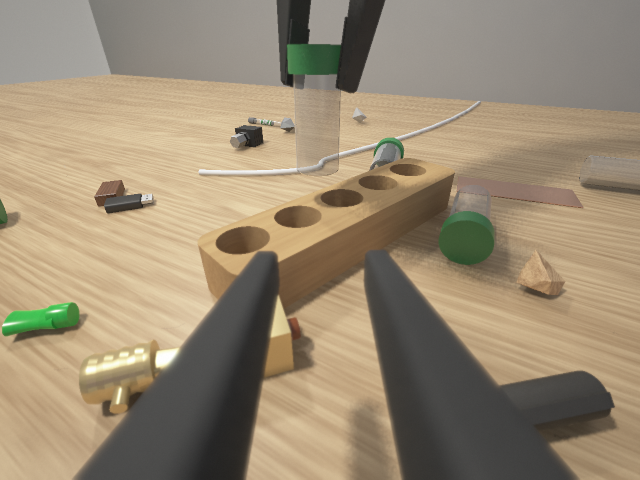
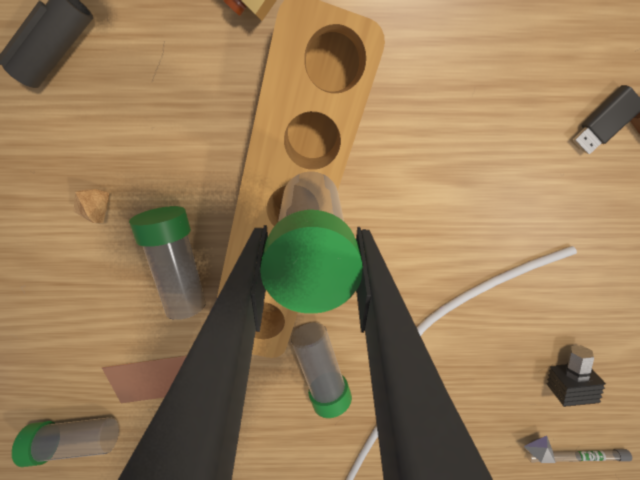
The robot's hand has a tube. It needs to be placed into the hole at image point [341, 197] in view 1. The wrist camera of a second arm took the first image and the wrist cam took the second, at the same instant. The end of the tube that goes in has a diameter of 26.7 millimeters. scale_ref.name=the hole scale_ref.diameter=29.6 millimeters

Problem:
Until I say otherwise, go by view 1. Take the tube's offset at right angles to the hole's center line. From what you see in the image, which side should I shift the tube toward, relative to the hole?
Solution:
The right

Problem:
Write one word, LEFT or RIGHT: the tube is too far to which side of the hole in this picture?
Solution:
LEFT

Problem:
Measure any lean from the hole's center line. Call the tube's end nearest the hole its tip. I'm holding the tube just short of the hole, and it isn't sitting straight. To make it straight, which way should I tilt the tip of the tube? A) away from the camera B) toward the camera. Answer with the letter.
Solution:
A

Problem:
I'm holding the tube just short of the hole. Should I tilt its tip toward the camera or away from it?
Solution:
Away from the camera.

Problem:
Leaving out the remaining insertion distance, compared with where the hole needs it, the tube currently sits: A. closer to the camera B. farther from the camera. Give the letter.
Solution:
A

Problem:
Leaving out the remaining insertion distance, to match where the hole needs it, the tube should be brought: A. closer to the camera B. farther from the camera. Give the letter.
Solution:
B

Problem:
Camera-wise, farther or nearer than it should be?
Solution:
Nearer
